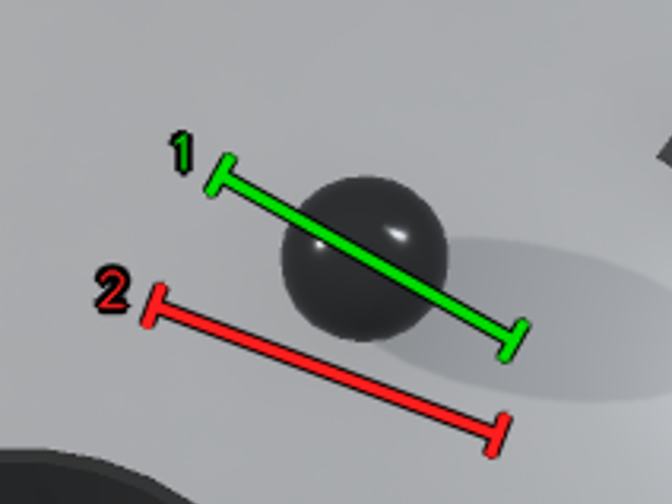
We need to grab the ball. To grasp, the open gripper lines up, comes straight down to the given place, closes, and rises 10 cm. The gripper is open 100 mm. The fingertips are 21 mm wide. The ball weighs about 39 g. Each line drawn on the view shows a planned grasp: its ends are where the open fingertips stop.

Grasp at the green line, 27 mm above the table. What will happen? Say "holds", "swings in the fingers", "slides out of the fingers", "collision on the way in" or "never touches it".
holds
